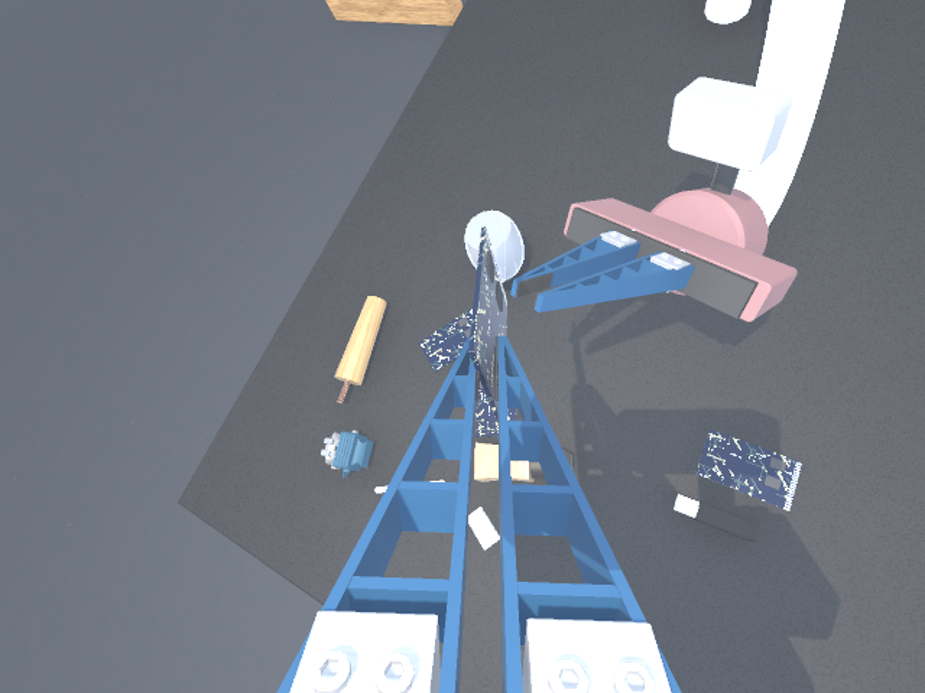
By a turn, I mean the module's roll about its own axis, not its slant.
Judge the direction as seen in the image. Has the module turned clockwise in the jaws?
No
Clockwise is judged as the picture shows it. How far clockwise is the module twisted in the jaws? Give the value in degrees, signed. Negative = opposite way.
-15.0
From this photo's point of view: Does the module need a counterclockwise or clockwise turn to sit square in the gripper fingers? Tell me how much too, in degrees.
Clockwise, 15.0°
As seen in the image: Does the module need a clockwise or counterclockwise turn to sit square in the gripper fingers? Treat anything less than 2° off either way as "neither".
Clockwise
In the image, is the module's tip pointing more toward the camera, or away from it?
Away
